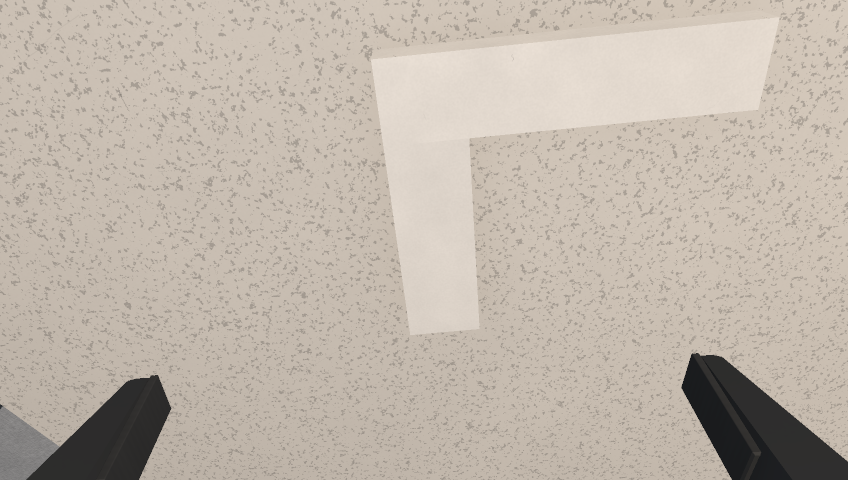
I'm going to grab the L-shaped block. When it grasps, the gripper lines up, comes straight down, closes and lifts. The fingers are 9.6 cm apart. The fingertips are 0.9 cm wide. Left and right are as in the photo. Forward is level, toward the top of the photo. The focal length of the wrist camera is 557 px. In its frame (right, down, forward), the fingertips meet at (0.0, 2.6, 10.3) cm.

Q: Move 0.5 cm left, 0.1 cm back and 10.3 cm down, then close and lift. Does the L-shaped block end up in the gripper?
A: Yes.

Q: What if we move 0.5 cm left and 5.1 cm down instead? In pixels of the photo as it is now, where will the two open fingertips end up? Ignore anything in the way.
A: (216, 243) and (583, 229)

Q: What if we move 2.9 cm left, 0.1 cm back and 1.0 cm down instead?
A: (39, 359) and (520, 339)

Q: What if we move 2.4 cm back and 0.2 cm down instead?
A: (197, 463) and (652, 444)
